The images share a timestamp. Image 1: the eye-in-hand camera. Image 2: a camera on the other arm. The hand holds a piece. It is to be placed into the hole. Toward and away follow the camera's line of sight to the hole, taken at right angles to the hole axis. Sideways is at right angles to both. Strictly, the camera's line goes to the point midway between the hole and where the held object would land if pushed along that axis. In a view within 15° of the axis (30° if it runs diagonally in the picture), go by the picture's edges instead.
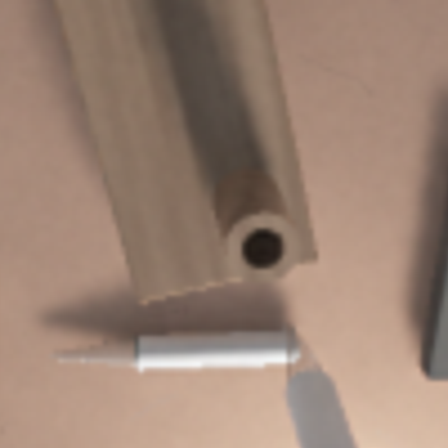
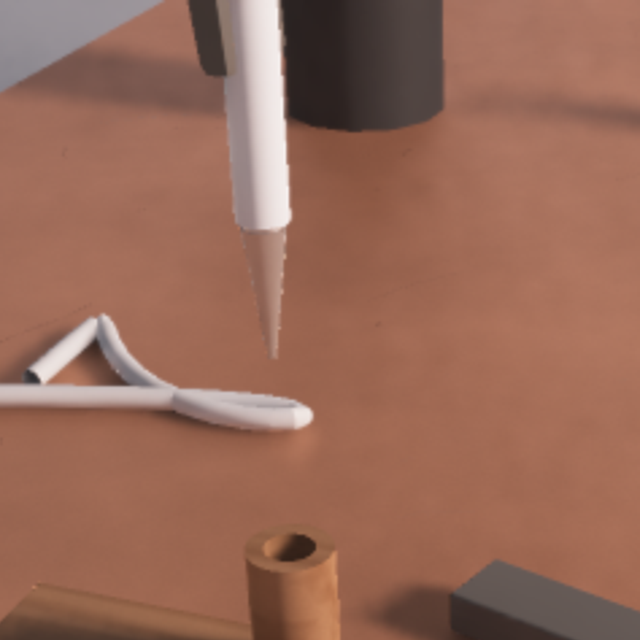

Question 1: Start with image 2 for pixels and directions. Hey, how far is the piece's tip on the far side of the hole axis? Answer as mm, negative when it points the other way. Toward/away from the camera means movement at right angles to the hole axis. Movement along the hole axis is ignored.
0
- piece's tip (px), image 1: (289, 325)
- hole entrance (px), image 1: (263, 248)
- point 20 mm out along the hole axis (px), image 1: (278, 296)
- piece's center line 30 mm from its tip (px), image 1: (321, 427)
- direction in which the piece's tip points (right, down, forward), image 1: [0.00, -0.55, 0.83]
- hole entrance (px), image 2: (289, 547)
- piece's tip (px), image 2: (272, 356)
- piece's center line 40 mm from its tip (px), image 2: (252, 75)
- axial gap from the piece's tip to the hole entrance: 32 mm
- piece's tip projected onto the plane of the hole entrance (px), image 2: (286, 546)
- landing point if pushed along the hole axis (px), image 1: (262, 245)
